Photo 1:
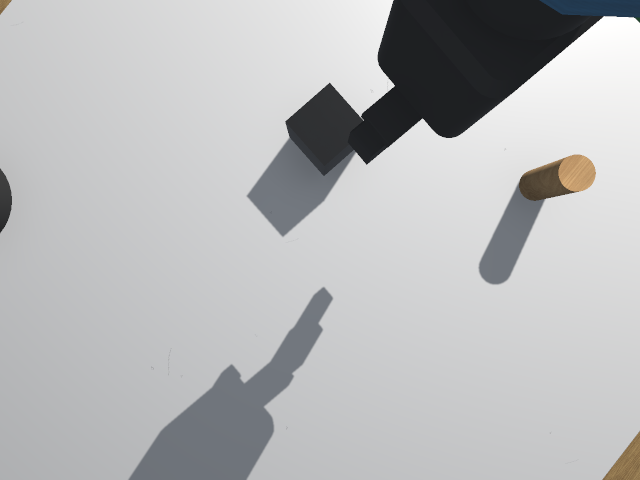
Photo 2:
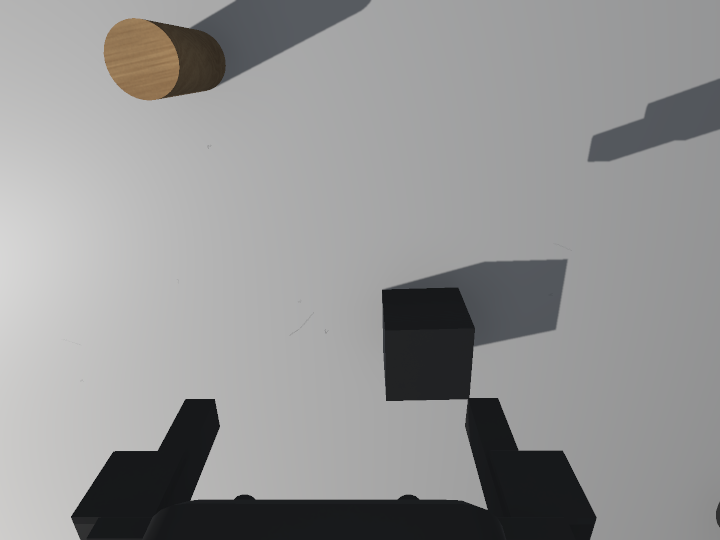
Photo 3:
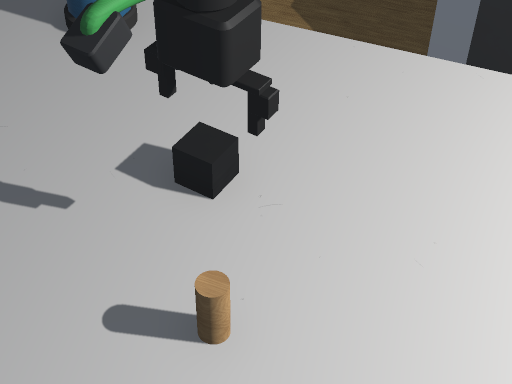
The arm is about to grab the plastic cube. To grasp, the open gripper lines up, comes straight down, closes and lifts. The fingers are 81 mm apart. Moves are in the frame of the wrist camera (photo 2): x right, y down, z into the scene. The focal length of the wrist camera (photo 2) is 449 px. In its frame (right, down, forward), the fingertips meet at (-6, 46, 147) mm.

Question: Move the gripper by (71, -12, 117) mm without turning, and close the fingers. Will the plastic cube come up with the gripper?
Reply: No

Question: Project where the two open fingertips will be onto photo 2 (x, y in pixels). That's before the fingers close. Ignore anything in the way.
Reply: (402, 327) and (540, 326)

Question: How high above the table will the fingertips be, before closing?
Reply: 18 mm

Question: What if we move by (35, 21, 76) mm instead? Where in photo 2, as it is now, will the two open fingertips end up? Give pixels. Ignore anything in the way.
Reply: (336, 405) and (499, 404)

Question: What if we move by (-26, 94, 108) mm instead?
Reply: (232, 516) and (374, 516)

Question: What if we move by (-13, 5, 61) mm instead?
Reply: (232, 380) and (407, 379)

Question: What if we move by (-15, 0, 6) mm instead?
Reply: (179, 405) and (415, 404)
